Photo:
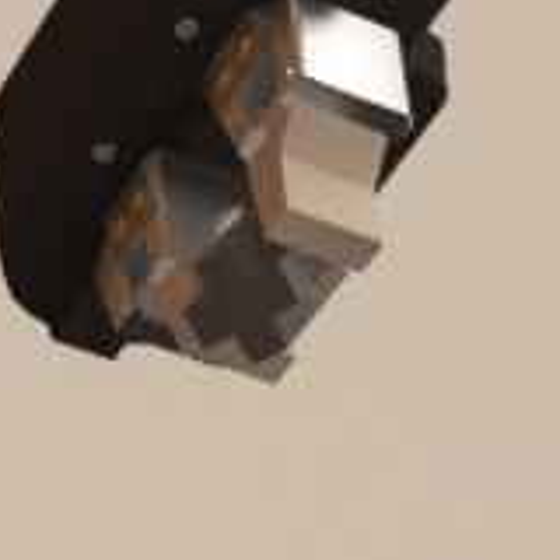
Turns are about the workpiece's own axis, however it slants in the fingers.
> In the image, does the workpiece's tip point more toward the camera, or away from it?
toward
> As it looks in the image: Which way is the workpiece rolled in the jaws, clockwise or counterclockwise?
clockwise
